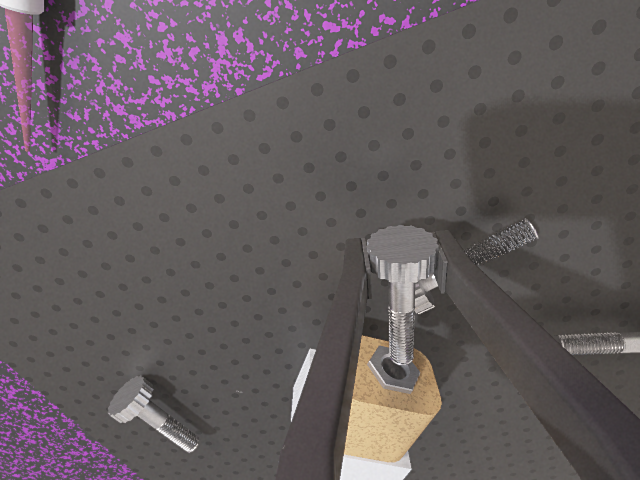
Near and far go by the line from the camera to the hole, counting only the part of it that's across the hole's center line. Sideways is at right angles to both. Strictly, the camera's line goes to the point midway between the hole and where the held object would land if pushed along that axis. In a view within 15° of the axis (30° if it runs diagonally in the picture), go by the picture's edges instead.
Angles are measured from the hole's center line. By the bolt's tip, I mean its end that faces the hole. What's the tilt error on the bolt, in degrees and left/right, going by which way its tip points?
20° right
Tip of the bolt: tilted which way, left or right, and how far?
20° to the right
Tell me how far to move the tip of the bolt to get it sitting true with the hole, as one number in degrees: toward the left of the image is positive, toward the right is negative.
20°
